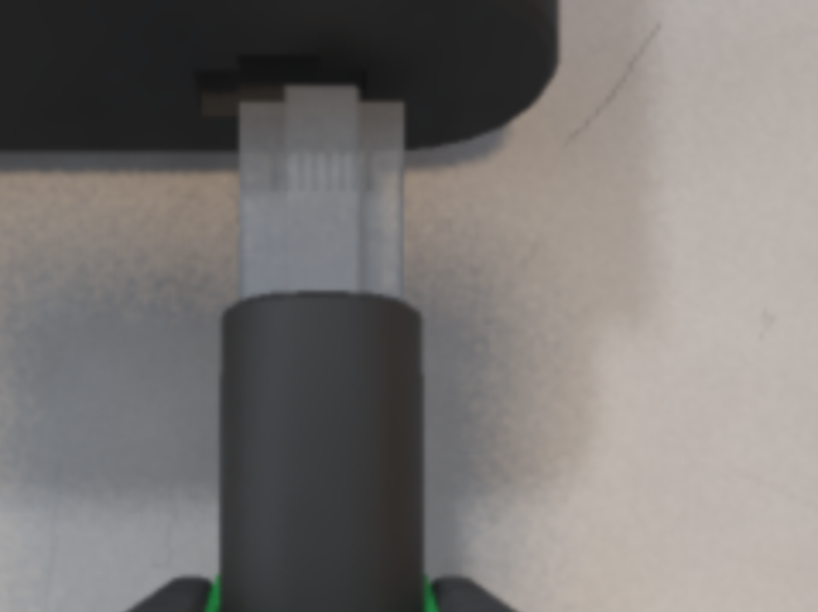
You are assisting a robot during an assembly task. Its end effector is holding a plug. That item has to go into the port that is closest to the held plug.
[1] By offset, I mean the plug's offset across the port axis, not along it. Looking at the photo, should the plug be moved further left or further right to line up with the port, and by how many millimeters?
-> Further left, 3.0 mm
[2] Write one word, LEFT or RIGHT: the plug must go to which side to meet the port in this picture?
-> LEFT
